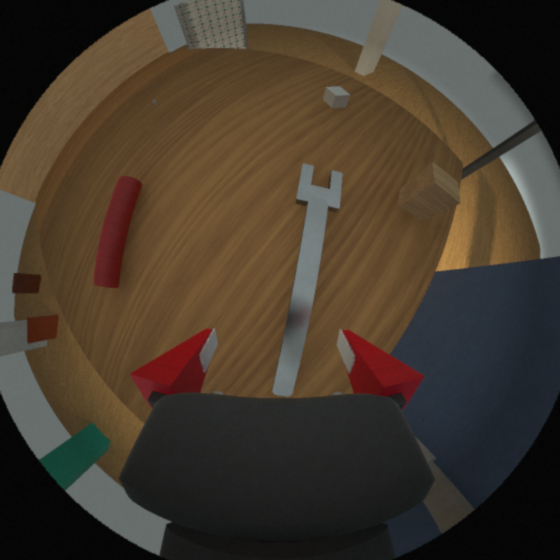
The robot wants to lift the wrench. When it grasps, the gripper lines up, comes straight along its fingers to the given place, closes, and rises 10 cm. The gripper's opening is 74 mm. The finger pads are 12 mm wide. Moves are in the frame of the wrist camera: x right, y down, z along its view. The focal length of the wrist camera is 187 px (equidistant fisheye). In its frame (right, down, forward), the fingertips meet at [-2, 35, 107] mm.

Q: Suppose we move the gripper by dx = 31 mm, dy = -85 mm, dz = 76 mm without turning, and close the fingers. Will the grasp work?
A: No

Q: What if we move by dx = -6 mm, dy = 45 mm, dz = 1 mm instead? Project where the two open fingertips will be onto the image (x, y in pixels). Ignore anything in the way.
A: [214, 394] and [323, 397]

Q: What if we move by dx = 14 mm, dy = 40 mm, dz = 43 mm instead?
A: [251, 366] and [335, 364]

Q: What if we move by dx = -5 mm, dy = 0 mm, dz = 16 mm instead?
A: [217, 329] and [324, 330]

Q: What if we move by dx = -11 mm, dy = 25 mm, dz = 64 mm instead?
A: [228, 340] and [305, 342]
